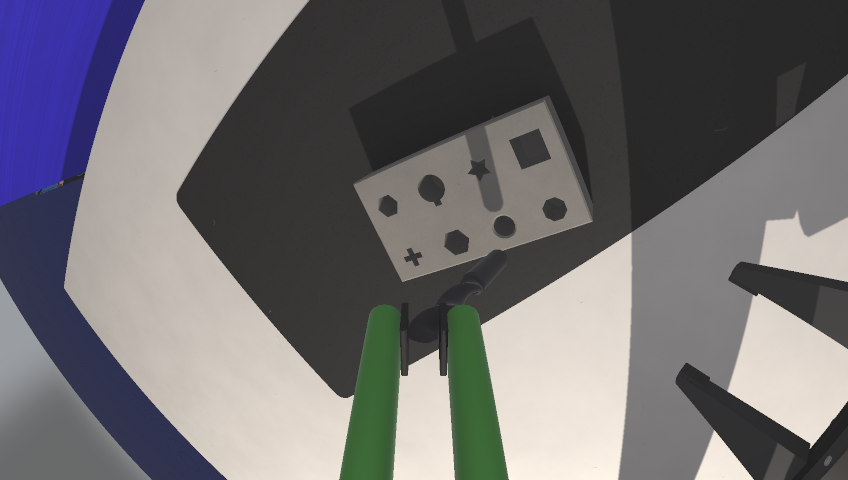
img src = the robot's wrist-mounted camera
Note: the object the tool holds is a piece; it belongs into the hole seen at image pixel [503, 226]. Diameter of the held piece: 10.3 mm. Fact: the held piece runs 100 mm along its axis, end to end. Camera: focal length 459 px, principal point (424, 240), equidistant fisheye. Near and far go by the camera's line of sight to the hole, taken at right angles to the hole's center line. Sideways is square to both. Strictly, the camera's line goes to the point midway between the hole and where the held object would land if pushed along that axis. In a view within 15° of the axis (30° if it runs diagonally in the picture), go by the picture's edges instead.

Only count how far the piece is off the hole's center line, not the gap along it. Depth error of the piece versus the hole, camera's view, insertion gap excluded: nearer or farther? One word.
farther
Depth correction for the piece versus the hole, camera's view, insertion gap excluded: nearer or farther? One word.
nearer
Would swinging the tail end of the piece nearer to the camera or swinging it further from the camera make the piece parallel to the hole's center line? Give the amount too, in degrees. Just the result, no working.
further, 9 degrees
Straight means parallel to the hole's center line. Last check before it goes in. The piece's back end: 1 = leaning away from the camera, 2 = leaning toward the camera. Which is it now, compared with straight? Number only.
2
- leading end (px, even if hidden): (498, 258)
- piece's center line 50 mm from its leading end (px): (468, 288)
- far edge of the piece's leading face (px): (494, 265)
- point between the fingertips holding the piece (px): (424, 325)
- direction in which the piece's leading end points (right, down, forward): [0.39, -0.20, 0.90]
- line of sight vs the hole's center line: 23 degrees
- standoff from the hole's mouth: 15.1 mm
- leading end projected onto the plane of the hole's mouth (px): (503, 247)
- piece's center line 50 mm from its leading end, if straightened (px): (474, 309)
